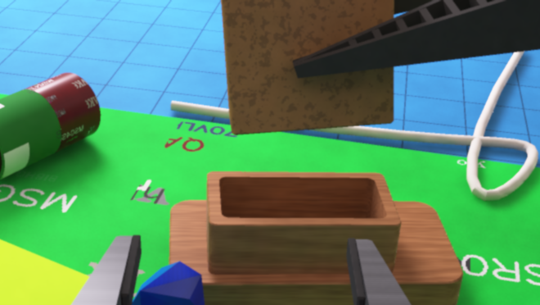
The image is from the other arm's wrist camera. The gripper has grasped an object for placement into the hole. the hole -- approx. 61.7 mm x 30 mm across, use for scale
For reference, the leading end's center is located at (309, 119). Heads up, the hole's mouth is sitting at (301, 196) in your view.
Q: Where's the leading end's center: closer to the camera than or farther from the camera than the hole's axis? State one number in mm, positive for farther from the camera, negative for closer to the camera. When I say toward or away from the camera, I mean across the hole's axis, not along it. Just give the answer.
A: 9
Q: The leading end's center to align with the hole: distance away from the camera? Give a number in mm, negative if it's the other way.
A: -9
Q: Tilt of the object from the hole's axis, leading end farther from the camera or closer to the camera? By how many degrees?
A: closer, 9 degrees
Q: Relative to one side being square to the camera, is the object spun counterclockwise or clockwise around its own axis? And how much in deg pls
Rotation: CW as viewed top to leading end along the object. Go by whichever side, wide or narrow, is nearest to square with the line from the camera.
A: counterclockwise, 6 degrees
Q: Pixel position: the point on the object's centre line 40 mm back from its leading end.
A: (305, 10)
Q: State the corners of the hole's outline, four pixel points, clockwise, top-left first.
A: (218, 176), (373, 177), (388, 218), (221, 217)
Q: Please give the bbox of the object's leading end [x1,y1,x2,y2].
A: [230, 104, 392, 135]
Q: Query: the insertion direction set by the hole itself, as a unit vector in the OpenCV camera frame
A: [-0.06, 0.84, 0.54]
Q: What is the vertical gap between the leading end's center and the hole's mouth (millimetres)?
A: 29 mm
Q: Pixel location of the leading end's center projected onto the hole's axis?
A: (307, 129)
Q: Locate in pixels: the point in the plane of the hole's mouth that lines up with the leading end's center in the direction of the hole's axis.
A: (303, 185)
